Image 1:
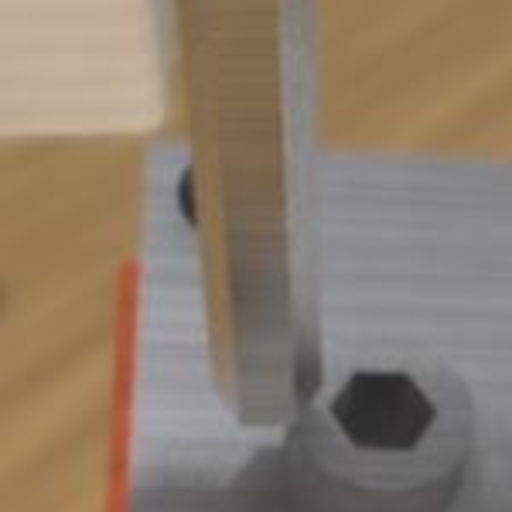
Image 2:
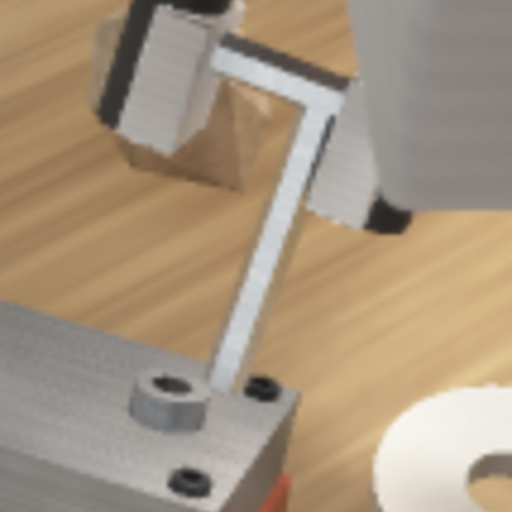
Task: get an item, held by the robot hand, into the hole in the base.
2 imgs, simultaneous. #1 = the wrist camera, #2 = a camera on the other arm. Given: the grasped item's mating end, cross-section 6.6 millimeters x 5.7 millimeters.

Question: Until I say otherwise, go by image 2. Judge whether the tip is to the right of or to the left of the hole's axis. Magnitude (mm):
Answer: 7.2 mm right
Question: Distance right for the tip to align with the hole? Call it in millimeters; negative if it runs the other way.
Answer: -7.2
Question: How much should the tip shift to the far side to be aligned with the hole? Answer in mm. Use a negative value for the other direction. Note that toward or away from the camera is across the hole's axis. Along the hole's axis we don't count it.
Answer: 1.0
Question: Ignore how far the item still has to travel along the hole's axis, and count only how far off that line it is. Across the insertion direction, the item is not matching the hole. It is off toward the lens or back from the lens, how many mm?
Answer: Toward the lens, 1.0 mm.
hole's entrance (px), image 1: [383, 410]
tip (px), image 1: [268, 391]
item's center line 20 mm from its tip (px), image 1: [254, 168]
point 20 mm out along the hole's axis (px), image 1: [425, 195]
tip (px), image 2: [222, 386]
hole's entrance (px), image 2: [172, 385]
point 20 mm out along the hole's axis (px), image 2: [200, 262]
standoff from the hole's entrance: 2.0 mm
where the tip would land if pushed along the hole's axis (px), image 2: [219, 398]
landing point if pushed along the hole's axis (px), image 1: [265, 411]
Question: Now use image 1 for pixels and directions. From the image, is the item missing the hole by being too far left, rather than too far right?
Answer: Yes
